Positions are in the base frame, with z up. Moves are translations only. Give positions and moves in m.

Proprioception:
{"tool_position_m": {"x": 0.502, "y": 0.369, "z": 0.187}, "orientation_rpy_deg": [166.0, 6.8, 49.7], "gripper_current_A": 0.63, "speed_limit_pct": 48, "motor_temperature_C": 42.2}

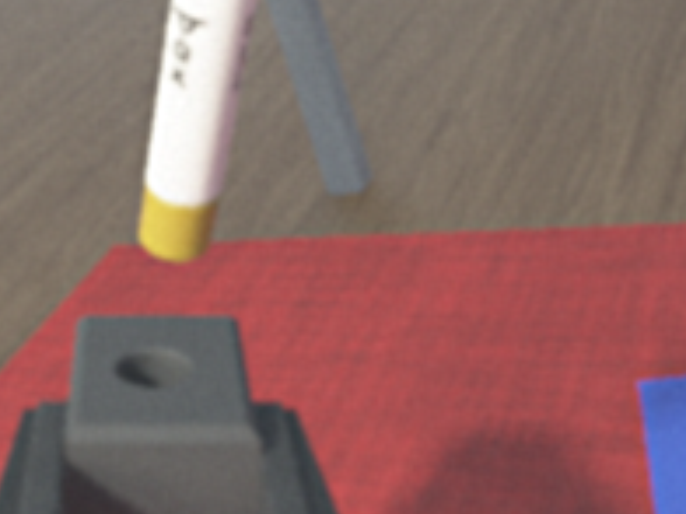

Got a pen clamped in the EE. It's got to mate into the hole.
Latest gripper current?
0.63 A
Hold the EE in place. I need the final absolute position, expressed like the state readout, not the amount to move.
{"x": 0.502, "y": 0.369, "z": 0.187}
